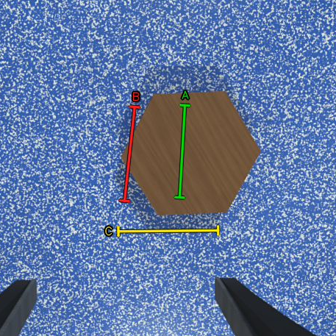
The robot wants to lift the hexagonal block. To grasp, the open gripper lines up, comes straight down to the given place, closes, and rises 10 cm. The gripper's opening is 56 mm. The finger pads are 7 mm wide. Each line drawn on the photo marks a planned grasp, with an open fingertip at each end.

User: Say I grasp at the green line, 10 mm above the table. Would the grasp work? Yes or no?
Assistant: No
